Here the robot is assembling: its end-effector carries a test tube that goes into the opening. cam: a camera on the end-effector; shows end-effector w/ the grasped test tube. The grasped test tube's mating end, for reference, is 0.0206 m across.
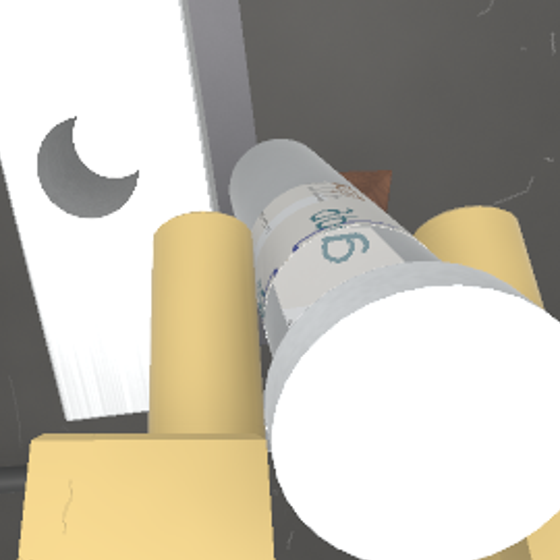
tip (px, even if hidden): (277, 187)
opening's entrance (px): (87, 168)
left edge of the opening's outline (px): (36, 167)
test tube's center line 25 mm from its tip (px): (294, 213)
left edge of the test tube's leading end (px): (234, 186)
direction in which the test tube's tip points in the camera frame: [0.04, -0.33, 0.94]

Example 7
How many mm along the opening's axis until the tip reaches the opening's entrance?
Unclear when looking along the axis: roughly 0 to 11 mm. A side view would help.
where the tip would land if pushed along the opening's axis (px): (277, 186)
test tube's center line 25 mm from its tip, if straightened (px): (290, 217)

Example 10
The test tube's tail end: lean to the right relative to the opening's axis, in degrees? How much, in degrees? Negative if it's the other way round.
1

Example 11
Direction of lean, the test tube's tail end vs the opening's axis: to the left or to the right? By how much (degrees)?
1° right

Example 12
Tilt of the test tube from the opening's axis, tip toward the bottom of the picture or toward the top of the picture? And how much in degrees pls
1° down

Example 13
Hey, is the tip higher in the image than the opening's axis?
no

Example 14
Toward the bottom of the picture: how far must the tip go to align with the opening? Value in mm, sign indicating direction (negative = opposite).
-3.4
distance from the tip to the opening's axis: 41.0 mm
